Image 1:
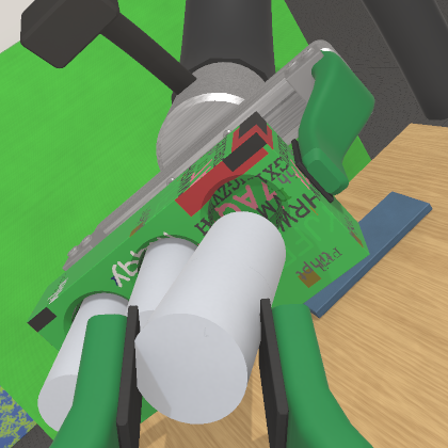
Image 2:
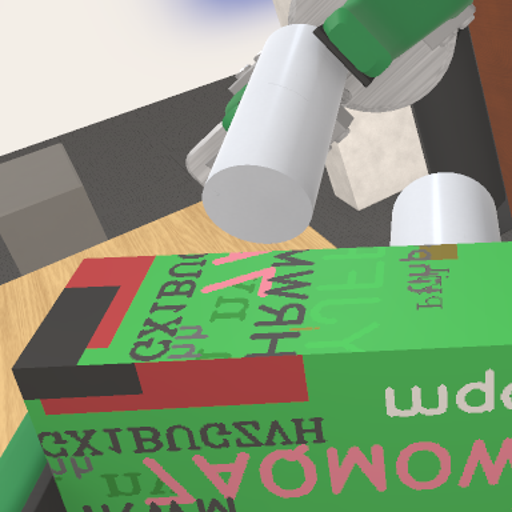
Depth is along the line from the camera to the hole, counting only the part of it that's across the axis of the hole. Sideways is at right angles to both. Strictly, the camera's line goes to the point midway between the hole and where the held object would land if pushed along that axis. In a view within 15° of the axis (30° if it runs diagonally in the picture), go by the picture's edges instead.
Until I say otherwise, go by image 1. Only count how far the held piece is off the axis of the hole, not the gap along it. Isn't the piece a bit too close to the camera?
Yes
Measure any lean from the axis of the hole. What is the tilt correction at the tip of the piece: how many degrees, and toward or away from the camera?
5° toward the camera
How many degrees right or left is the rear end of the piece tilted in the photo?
10° left.
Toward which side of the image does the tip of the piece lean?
Right
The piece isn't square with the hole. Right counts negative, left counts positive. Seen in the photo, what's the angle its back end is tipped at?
10°
